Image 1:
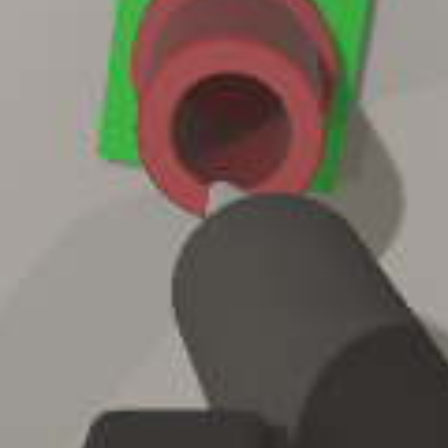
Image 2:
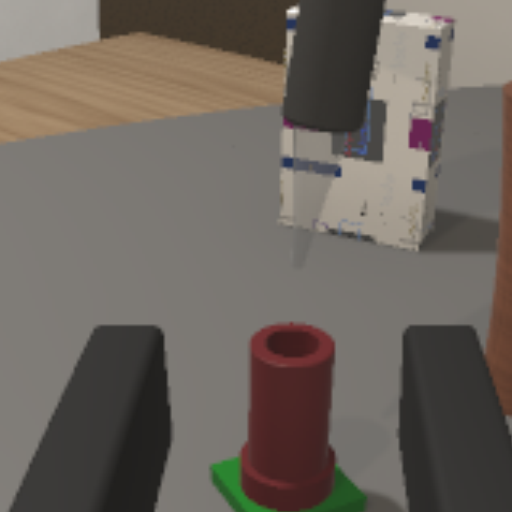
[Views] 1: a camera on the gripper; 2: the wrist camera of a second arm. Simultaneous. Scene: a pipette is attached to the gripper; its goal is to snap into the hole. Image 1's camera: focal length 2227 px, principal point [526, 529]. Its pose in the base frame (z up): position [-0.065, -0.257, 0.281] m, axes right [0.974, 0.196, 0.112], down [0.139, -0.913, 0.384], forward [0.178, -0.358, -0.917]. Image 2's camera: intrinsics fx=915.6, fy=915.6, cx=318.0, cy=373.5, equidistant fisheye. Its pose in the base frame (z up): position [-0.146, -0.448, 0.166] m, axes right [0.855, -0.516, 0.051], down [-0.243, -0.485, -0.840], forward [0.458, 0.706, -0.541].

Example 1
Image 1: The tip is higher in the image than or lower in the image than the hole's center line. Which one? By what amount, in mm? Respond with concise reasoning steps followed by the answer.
Tip at [221, 193], hole at [231, 132]
Gap along the axis ≈ 18.7 mm
Pushed straight in, it lands at [223, 146]
Its miss has a component of 13.7 px toward the bottom of the picture
Scale that way ≈ 10.19 px/mm
Offset = 13.7 / 10.19 = 1.3 mm
Answer: lower, 1.3 mm
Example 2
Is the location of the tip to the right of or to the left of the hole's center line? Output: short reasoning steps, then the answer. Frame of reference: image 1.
Tip at [221, 193], hole at [231, 132]
Gap along the axis ≈ 18.7 mm
Pushed straight in, it lands at [223, 146]
Its miss has a component of 8.0 px to the left
Scale that way ≈ 10.44 px/mm
Offset = 8.0 / 10.44 = 0.8 mm
Answer: left
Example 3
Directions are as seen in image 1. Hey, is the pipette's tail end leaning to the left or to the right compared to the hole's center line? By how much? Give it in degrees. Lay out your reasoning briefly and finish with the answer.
Tip at [221, 193]
50 mm back along its center line: [316, 369]
If it were straight, that would be at [211, 370]
The difference has a component of 104.4 px to the right
At about 14.65 px/mm, that's 104.4 / 14.65 = 7.1 mm
Its tail end leans asin(7.1 / 50) = 8° that way, so its tip points to the left
Answer: right, 8°
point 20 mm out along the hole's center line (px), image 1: [228, 181]
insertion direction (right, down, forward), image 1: [-0.11, -0.38, 0.92]
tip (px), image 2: [297, 267]
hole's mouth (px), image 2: [292, 343]
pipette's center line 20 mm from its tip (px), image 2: [313, 172]
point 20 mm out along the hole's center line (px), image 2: [296, 258]
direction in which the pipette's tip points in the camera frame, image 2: [-0.16, 0.88, 0.46]
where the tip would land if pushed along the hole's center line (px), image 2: [294, 346]
